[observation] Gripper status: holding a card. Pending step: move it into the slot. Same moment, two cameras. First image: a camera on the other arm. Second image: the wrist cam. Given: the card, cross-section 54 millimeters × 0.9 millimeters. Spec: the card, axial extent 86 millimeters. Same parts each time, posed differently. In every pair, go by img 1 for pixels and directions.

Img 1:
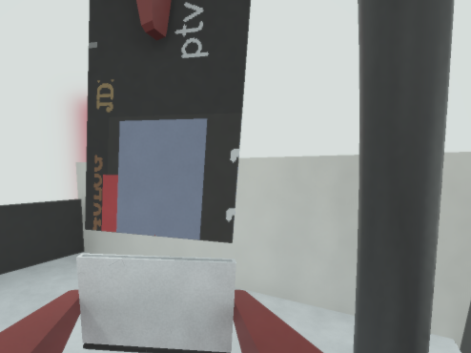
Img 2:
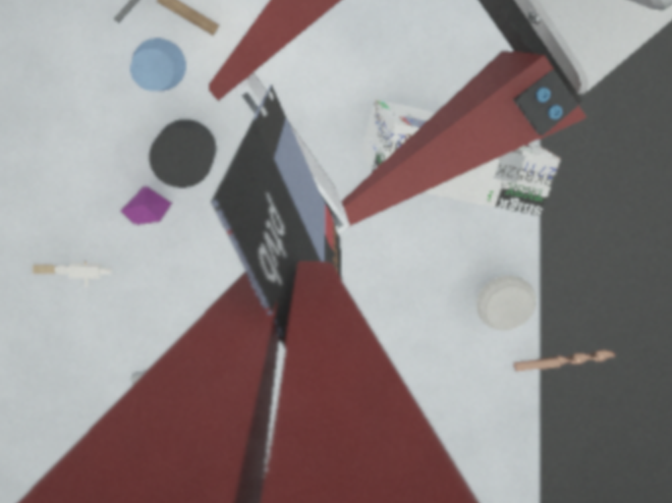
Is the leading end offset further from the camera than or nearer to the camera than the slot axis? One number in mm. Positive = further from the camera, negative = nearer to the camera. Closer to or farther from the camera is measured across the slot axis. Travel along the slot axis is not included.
-4.0
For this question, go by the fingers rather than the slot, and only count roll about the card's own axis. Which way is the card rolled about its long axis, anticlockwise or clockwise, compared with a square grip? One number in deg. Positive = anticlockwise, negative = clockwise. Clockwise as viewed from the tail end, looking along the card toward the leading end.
22

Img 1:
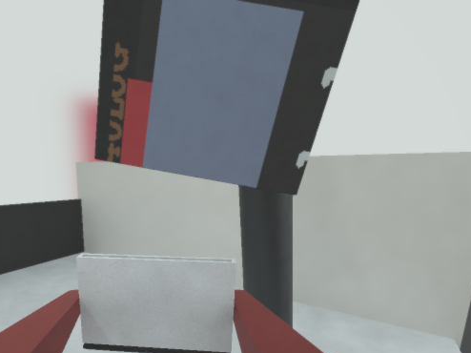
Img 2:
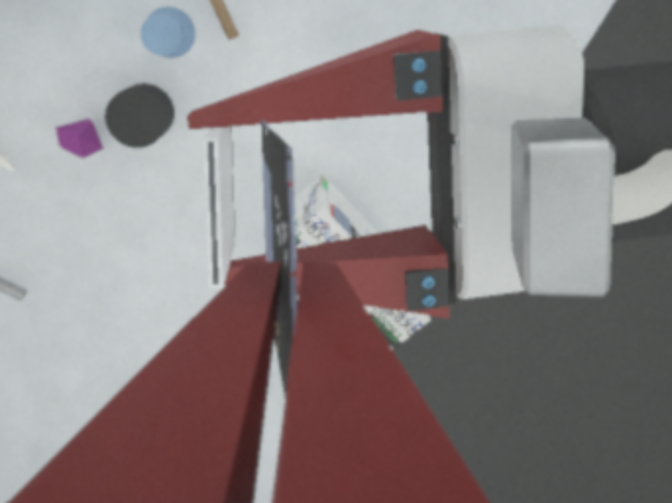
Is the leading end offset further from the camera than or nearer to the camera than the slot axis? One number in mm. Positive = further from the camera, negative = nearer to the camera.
-22.8
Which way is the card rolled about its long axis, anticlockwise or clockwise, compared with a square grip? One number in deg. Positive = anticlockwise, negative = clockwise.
1

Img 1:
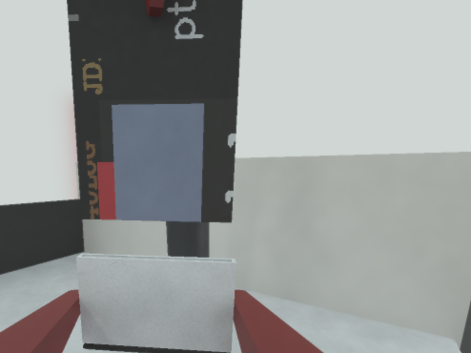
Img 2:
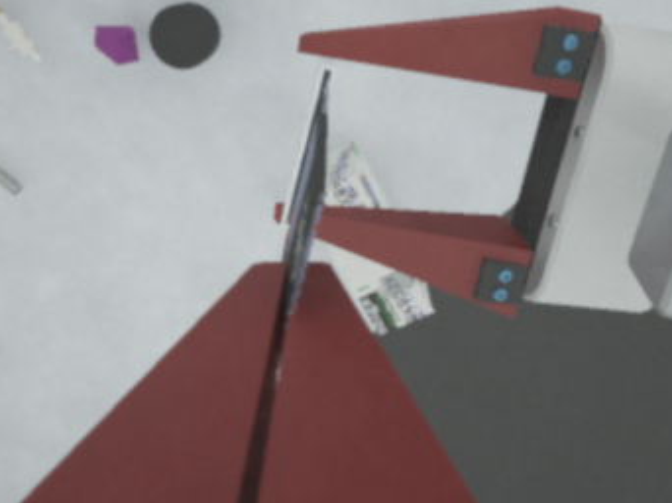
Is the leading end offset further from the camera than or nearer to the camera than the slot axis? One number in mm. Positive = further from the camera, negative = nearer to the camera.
-0.1
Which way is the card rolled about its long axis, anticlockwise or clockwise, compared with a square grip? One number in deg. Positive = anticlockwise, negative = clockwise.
-15

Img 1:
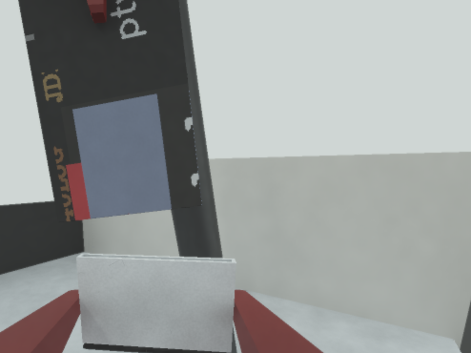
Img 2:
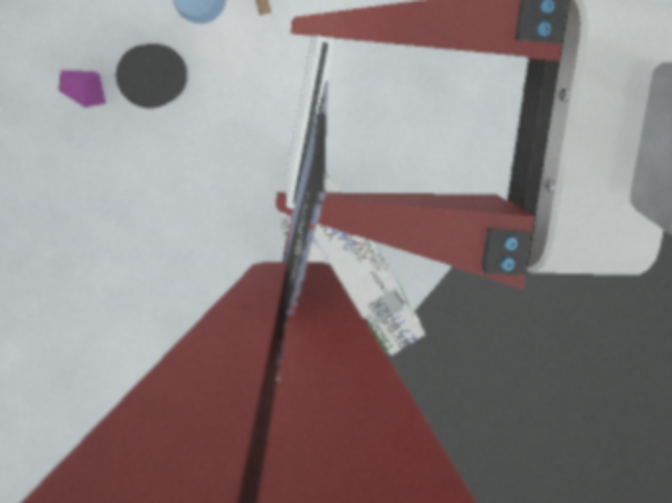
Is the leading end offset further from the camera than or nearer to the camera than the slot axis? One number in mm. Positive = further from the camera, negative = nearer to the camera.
2.8
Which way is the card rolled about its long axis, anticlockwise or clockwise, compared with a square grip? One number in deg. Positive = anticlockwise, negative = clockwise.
-14
